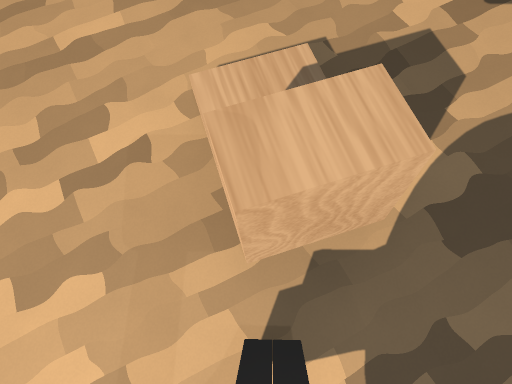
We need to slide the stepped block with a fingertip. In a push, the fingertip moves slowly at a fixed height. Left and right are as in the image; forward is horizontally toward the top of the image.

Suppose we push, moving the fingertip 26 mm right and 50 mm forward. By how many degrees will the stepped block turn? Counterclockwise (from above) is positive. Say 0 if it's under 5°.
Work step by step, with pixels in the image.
The push goes from [272, 356] to [340, 209].
In the image, it goes mostly up.
The center of mass is at [293, 153]. Projected to the push's height, it's at [292, 169].
The push's line passes right of the center of mass.
Pushing up, right of the center of mass, turns it counterclockwise.
Answer: 11
